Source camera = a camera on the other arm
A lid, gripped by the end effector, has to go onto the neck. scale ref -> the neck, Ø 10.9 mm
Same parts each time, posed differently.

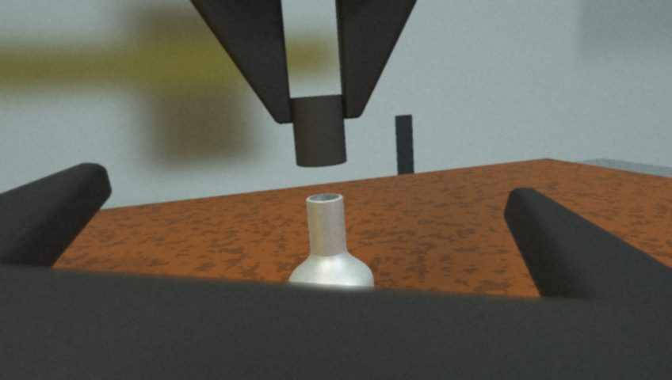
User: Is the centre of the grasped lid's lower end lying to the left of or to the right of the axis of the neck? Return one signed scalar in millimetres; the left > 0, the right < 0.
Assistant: 0.0

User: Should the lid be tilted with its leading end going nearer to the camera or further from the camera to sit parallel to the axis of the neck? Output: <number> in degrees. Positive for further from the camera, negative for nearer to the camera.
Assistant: 0

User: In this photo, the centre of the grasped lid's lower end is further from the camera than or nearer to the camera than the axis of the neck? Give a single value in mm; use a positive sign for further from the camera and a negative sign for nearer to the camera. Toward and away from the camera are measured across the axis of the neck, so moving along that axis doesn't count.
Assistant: 0.0
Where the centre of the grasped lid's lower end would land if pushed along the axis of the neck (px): (324, 197)

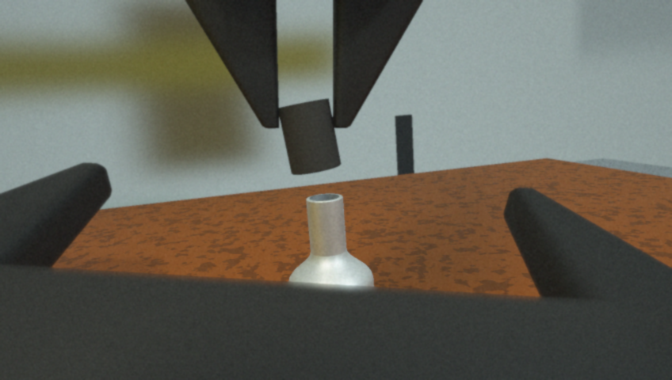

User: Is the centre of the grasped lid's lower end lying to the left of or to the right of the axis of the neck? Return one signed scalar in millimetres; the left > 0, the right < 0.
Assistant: +1.6

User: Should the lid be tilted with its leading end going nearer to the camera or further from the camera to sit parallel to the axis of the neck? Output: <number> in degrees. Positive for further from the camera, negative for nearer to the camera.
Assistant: +2

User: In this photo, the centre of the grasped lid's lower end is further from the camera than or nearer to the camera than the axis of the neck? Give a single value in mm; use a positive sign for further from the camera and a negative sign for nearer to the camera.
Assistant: -0.2
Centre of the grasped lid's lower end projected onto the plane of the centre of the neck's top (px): (318, 198)
